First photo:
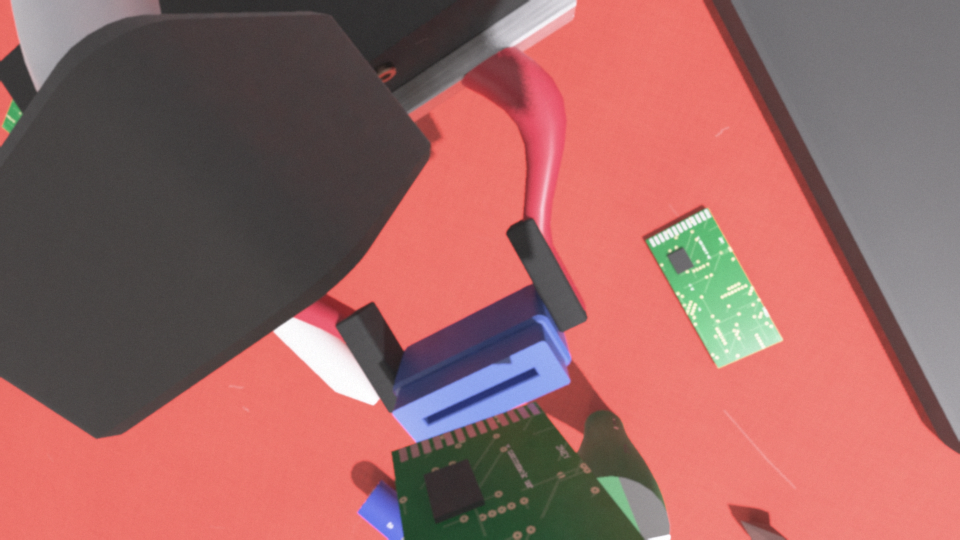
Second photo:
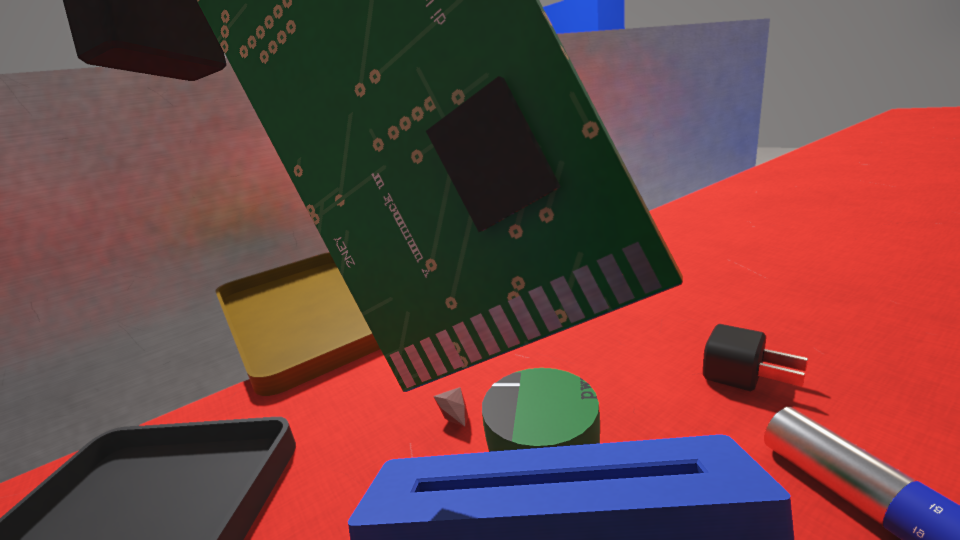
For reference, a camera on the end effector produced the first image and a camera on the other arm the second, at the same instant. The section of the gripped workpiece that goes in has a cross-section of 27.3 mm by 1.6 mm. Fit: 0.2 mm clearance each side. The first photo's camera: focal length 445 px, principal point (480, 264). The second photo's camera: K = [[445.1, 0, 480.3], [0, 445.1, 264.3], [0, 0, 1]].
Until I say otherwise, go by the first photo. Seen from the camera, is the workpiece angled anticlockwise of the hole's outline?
No
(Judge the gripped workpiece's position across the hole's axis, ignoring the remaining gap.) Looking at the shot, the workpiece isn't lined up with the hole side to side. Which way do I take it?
Right
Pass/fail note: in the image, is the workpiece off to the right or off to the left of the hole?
Off to the left
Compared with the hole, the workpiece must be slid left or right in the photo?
Right
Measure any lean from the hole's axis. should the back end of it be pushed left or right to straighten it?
left
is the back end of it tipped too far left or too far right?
right
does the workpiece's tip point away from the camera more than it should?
yes
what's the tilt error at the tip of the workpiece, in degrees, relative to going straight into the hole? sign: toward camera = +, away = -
-12°
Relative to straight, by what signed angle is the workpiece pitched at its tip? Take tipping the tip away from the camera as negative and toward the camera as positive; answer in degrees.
-12°
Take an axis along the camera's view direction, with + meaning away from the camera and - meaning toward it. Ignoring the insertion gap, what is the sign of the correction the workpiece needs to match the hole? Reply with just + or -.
+
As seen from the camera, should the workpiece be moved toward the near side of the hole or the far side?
far
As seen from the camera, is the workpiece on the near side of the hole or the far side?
near
